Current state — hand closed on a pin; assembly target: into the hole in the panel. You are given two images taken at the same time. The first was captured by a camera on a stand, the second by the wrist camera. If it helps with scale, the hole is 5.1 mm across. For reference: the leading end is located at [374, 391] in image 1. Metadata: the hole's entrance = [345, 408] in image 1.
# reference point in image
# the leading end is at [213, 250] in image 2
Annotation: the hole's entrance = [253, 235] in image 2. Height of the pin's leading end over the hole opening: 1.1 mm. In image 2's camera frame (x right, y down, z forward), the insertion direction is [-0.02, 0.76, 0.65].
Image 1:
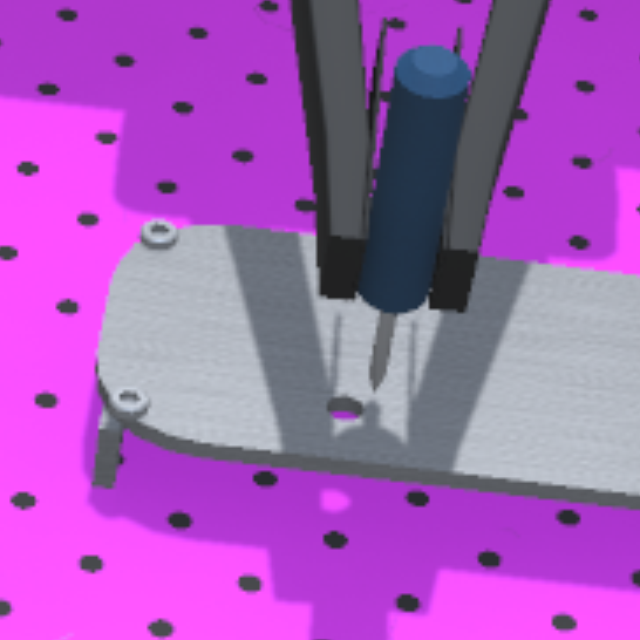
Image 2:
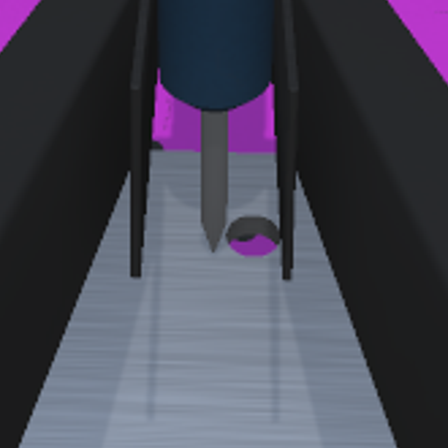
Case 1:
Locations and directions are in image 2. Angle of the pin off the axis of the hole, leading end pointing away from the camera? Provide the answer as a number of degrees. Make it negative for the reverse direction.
-8
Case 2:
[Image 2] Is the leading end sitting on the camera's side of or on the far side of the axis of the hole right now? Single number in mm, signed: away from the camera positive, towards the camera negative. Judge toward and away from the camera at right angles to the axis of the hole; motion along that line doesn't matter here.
-3
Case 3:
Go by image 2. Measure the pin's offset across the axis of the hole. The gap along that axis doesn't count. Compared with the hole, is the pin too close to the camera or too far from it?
Too close
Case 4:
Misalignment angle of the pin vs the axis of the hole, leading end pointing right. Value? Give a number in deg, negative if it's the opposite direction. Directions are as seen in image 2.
0
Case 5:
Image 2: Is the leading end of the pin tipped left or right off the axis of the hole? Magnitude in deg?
0°
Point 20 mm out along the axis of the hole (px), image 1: [363, 292]
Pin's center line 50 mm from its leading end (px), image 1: [423, 125]
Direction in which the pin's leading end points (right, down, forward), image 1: [-0.18, 0.79, 0.58]
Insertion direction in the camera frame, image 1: [-0.17, 0.87, 0.47]
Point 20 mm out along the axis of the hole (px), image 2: [259, 82]
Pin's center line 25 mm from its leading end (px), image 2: [215, 28]
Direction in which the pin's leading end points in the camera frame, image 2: [-0.01, 0.84, 0.54]
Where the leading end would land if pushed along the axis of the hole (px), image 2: [213, 258]
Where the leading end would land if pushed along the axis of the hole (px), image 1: [373, 397]
